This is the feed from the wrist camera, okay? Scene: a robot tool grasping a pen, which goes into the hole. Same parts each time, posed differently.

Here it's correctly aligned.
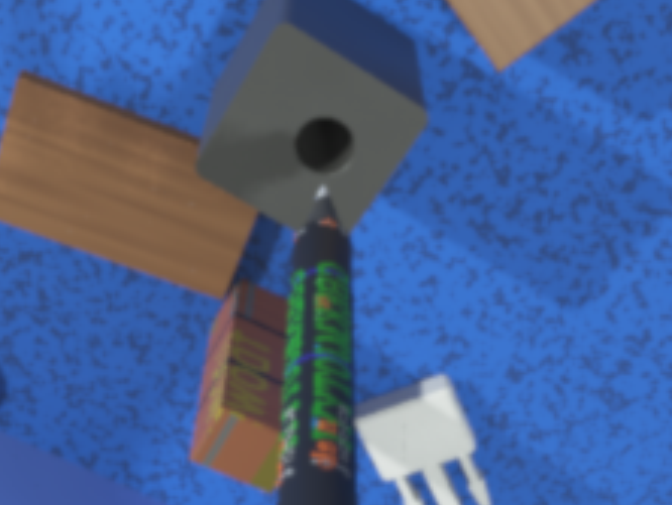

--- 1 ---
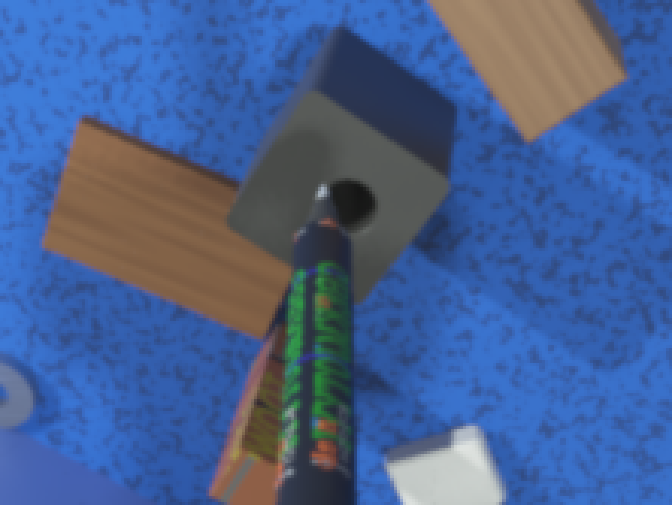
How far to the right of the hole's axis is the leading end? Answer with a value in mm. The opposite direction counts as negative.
-5.7
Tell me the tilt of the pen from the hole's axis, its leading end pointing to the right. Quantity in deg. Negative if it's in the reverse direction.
-7
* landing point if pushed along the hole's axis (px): (338, 144)

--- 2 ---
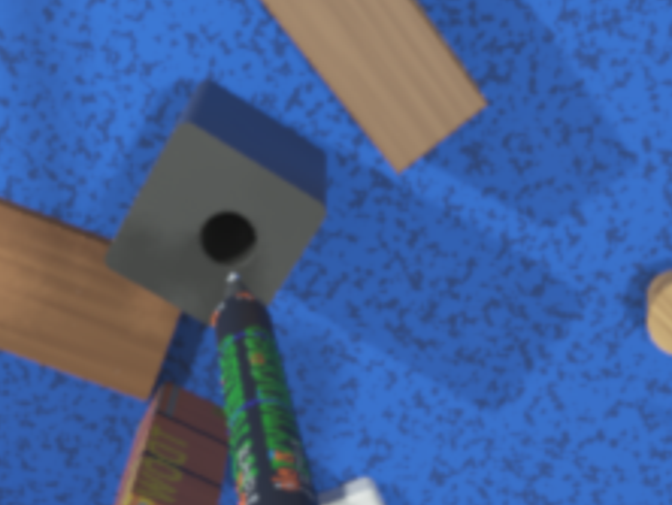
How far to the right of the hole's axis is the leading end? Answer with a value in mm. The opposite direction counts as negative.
2.5
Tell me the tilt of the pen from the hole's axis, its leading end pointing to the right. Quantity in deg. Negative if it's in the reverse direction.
-8
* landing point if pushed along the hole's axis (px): (241, 239)

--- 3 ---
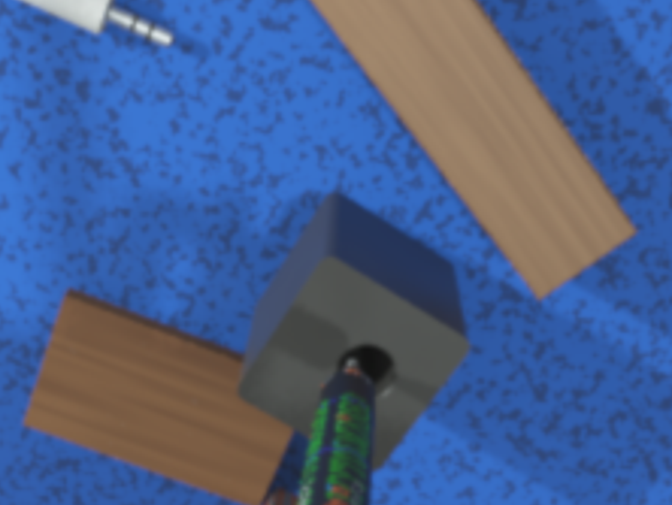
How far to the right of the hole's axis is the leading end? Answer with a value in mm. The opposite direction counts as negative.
-2.8
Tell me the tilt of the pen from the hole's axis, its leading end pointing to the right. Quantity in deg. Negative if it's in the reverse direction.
1
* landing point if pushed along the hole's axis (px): (352, 360)

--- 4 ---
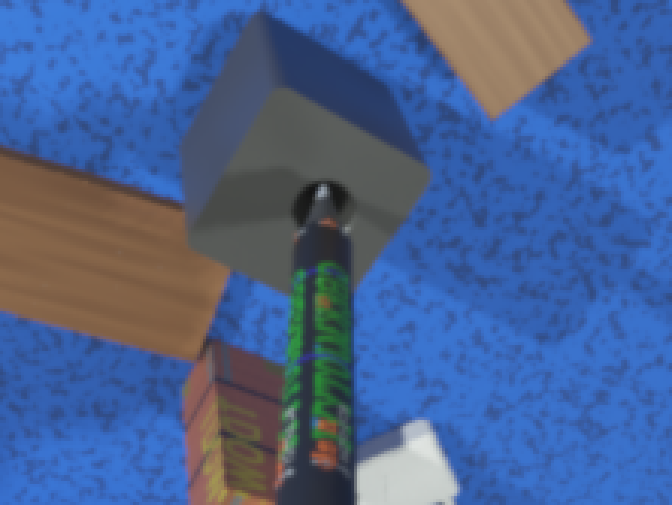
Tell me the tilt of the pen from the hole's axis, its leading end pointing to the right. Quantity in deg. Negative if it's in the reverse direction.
7
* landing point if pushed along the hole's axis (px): (323, 187)

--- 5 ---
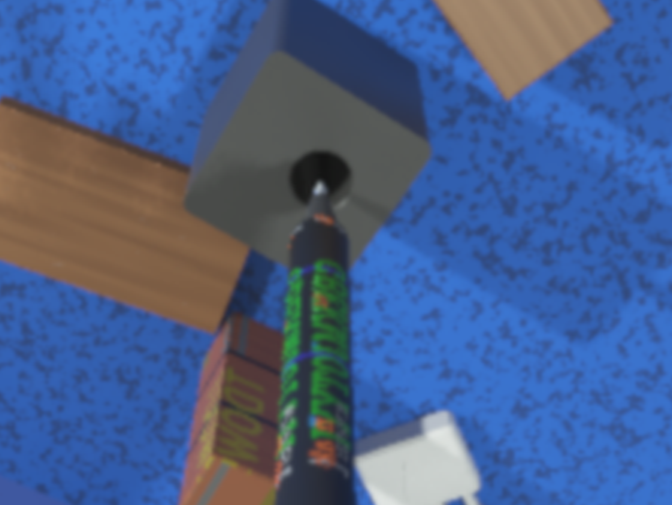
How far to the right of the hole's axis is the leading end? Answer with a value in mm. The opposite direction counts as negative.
-0.2
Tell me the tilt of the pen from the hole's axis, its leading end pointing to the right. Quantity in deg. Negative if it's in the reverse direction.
0
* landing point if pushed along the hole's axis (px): (320, 180)

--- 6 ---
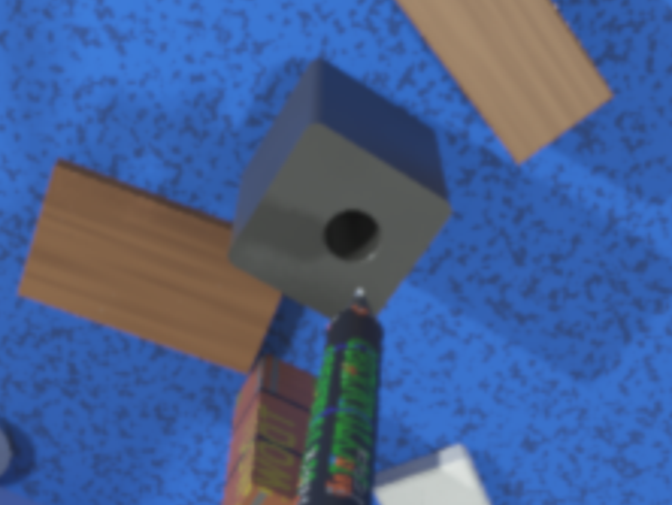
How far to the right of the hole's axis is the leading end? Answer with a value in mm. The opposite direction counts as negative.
1.2
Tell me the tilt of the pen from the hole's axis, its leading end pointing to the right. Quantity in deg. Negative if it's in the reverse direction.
3
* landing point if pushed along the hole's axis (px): (358, 244)

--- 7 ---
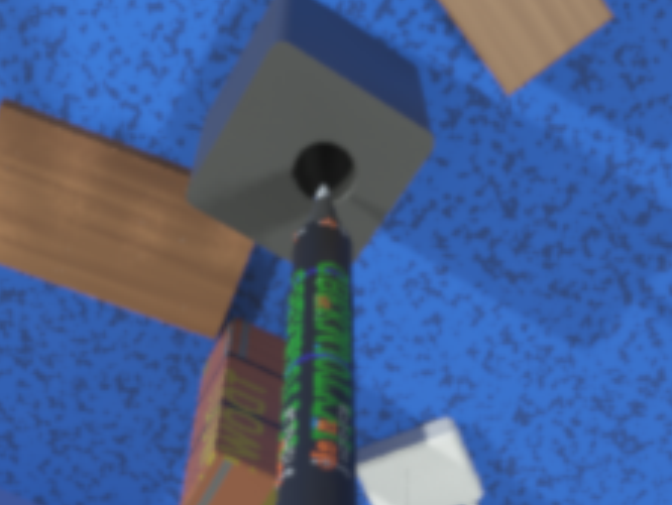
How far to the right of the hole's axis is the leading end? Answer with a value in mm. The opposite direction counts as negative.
-0.1
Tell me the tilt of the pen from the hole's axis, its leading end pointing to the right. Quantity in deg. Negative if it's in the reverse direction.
0
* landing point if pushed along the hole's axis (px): (323, 182)
